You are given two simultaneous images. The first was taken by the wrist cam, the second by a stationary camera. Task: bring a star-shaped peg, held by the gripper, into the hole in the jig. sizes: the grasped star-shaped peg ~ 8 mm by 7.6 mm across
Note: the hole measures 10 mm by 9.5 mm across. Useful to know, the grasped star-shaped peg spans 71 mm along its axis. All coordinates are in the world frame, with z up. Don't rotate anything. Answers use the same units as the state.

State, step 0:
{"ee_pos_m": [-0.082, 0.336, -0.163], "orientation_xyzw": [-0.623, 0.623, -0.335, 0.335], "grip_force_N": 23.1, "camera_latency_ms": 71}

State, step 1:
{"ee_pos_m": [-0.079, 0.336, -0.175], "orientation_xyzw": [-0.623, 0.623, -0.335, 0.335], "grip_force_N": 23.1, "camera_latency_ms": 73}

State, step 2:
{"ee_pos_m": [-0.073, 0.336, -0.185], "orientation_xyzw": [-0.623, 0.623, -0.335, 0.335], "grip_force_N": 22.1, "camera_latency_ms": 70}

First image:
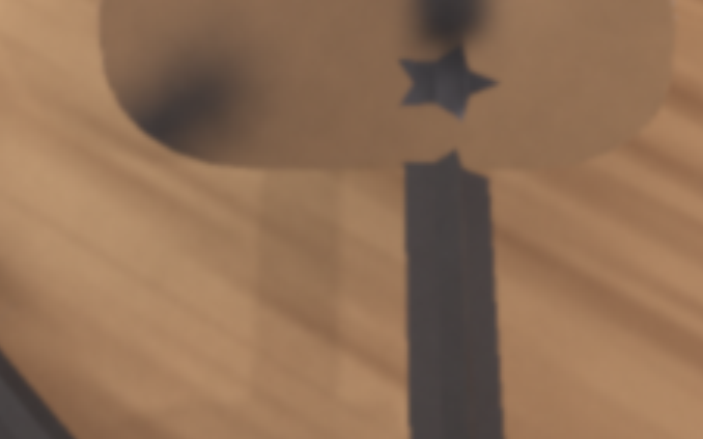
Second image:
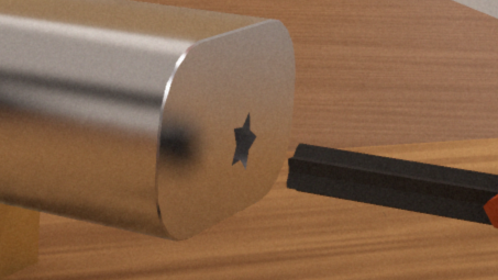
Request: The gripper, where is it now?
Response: [-0.073, 0.336, -0.185]

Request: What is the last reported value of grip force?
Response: 22.1 N

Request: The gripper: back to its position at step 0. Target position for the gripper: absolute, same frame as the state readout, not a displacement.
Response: [-0.082, 0.336, -0.163]

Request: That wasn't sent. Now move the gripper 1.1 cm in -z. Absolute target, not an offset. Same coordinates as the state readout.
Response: [-0.073, 0.336, -0.196]
